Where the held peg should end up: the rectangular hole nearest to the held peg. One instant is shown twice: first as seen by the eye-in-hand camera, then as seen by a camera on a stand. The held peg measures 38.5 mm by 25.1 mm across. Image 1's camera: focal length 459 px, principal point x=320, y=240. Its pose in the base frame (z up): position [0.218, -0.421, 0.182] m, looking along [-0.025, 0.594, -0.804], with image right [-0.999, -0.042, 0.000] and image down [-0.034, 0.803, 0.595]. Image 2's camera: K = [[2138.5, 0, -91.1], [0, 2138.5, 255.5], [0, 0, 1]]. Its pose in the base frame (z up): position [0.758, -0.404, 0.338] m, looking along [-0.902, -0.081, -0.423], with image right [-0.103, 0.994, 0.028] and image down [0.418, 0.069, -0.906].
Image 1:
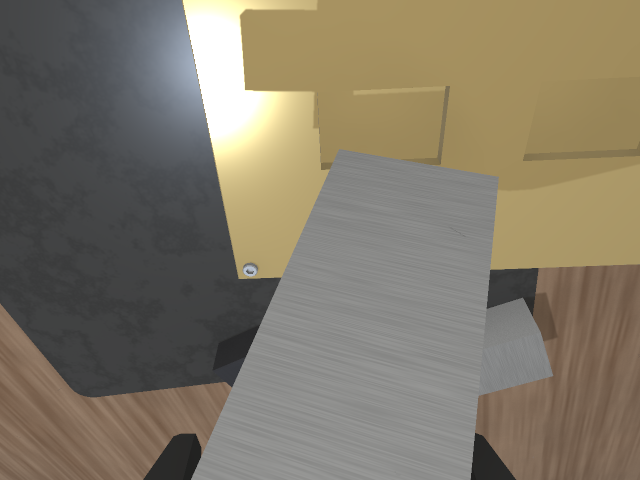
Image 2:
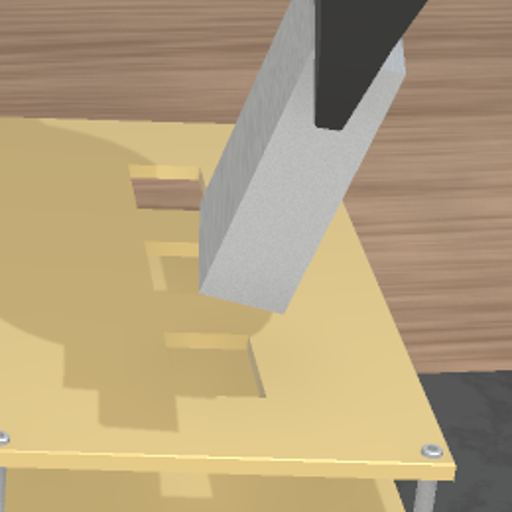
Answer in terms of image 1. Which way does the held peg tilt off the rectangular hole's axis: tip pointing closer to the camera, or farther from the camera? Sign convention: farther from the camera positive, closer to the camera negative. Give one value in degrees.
-7

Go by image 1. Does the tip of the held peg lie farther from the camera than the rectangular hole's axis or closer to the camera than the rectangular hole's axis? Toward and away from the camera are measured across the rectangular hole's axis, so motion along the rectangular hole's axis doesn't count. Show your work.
Image 1: tip at x=409, y=199, rectangular hole at x=381, y=130
Image 2: tip at x=240, y=258, rectangular hole at x=213, y=363
Let g be the gap along the axis, d the offset away from image 1's camera, and s the offset to the right in image 1
s ≈ 2.2 mm
In image 1 it looks 19.1 mm out along the axis: 0.41 g + 0.91 d - 0.02 s = 19.1
In image 2 it looks 31.1 mm out along the axis: 0.89 g + 0.2 d + 0.41 s = 31.1
Solving: g = 32.5 mm, d = 6.4 mm
=> Farther

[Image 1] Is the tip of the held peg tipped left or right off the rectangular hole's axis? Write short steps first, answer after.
Tip at x=409, y=199
50 mm back along its center line: x=363, y=373
If it were straight, that would be at x=454, y=349
The difference has a component of 96.8 px left
At about 5.43 px/mm, that's 96.8 / 5.43 = 17.8 mm
Its tail end leans asin(17.8 / 50) = 21° that way, so its tip points right
=> Right

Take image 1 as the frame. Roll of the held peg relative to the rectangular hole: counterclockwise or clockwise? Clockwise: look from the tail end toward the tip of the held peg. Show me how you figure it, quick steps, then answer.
Across its tip, its midline runs from x=338, y=185 to x=485, y=214
Matched to the rectangular hole, that would run from x=339, y=188 to x=486, y=211
So it's rolled about 3° clockwise
=> Clockwise
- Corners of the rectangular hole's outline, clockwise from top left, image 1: x=317, y=92, x=450, y=85, x=440, y=164, x=321, y=169
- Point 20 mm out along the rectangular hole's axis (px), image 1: x=389, y=159
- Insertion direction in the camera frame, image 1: [0.00, -0.59, 0.80]
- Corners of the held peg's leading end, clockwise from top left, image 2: x=199, y=204, x=280, y=224, x=283, y=314, x=198, y=293
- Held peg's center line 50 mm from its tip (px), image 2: x=302, y=129
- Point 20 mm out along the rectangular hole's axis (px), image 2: x=219, y=302
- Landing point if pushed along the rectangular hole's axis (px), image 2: x=230, y=358
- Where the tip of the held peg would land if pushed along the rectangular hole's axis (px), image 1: x=393, y=146

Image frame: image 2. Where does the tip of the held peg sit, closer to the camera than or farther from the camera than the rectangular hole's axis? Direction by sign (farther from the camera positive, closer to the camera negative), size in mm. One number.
4.8

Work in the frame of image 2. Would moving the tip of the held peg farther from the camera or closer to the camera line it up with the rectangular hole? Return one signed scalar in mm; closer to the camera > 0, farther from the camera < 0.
4.8

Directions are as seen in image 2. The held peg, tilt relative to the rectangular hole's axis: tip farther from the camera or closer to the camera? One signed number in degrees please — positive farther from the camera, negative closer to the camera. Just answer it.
16

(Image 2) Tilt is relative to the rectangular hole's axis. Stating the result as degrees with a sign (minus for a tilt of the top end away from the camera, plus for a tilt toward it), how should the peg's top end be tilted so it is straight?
-16°
